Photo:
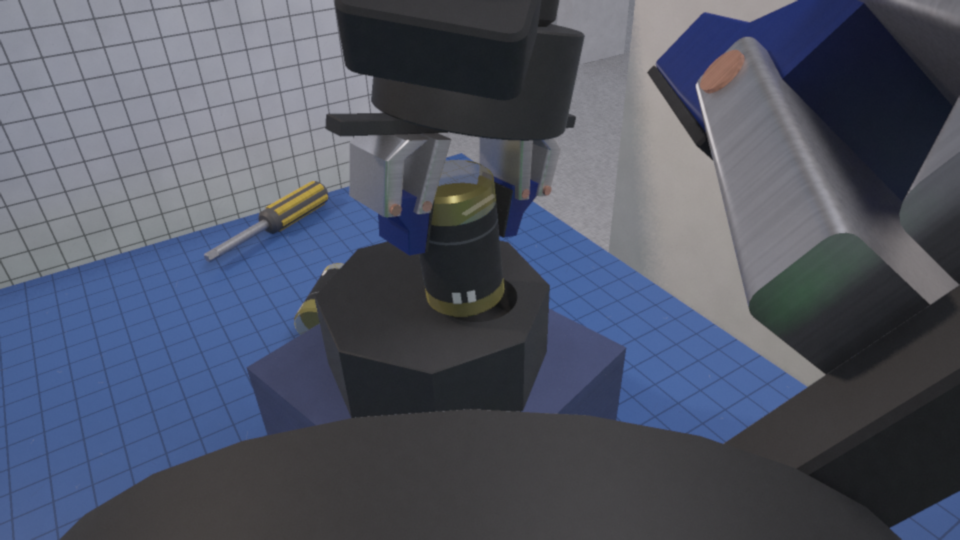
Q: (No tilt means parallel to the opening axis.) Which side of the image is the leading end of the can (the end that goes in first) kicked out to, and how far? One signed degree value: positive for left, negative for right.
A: -4°

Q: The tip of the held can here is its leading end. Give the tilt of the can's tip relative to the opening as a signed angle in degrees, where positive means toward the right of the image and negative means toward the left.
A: +4°

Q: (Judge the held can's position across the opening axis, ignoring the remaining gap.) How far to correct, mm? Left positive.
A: -5.8 mm

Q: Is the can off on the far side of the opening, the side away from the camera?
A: No
